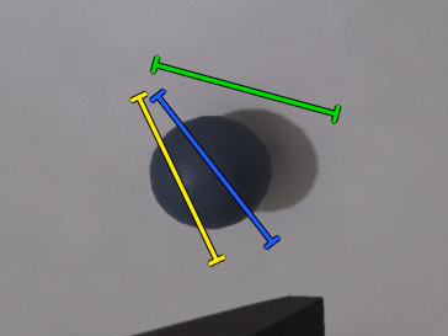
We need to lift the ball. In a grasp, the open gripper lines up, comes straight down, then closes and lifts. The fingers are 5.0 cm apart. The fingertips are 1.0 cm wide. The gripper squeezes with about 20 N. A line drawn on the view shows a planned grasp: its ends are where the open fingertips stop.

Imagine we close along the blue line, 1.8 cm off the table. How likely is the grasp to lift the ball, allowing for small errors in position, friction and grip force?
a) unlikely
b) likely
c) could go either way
b
